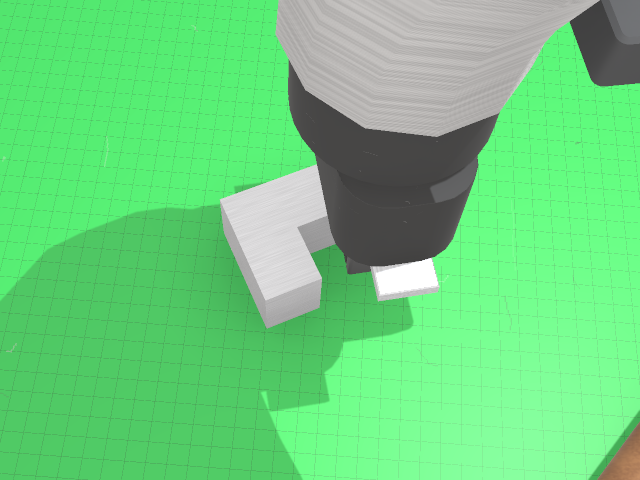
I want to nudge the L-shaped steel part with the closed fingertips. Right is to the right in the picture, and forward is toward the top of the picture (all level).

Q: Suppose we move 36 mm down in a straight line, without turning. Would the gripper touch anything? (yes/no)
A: yes
